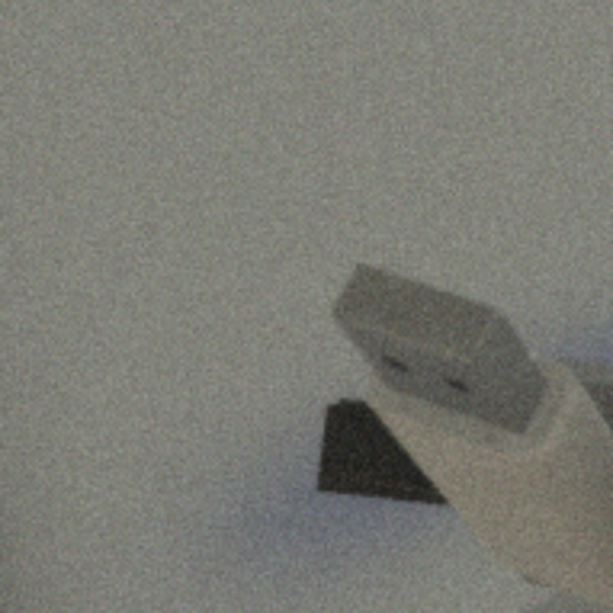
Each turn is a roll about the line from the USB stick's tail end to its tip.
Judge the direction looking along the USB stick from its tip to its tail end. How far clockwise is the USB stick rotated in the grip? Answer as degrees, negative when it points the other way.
13

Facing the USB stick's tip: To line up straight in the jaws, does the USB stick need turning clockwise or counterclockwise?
Counterclockwise
